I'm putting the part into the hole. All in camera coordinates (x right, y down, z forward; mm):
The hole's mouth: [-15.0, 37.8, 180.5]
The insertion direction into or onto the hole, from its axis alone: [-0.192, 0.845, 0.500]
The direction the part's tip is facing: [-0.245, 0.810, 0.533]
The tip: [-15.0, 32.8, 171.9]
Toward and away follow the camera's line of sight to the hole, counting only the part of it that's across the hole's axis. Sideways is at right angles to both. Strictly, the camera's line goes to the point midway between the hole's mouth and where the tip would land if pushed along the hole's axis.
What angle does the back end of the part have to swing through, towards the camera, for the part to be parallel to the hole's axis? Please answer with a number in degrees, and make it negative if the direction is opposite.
-2
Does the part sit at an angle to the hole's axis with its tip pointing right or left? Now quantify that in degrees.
left, 3°
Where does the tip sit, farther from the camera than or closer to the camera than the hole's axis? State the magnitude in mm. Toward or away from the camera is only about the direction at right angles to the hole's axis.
closer, 5.0 mm
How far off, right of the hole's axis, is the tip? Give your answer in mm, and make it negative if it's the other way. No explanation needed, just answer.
-1.3
